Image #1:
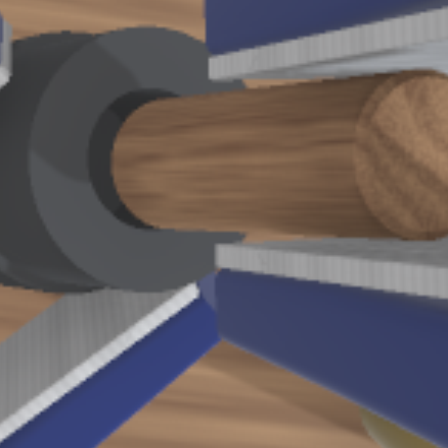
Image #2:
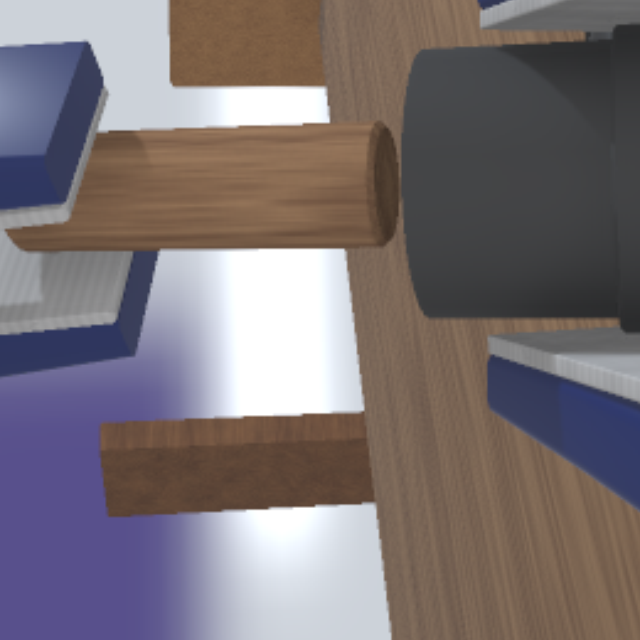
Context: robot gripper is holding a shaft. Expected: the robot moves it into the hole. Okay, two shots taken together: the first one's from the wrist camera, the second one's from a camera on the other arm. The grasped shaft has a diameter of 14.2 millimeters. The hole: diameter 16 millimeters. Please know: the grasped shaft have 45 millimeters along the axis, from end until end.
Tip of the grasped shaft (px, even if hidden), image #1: (167,163)
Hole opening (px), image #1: (152,158)
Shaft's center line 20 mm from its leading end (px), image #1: (266,160)
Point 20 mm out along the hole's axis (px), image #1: (246,154)
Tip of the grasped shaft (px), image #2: (387,184)
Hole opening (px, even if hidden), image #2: (429,183)
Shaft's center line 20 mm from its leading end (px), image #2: (219,188)
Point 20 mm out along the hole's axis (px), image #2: (259,187)
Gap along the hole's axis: 4.6 mm
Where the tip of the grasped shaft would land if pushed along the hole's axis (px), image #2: (428,183)
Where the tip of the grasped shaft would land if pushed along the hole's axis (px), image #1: (147,164)
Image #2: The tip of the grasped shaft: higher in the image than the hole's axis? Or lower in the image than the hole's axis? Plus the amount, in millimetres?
0.1 mm higher
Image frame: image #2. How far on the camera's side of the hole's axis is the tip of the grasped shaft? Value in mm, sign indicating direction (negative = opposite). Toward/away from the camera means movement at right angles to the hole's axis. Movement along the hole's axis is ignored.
0.8
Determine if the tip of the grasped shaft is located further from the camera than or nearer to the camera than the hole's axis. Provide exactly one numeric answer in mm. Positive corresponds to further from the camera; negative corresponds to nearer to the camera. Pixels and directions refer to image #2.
-0.8
